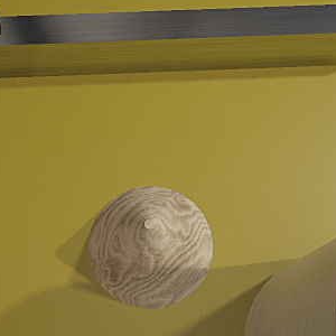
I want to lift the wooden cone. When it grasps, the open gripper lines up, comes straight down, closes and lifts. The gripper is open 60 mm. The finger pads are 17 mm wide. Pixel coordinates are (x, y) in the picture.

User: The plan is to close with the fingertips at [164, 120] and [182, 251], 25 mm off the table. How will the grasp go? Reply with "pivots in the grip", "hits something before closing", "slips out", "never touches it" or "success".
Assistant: slips out
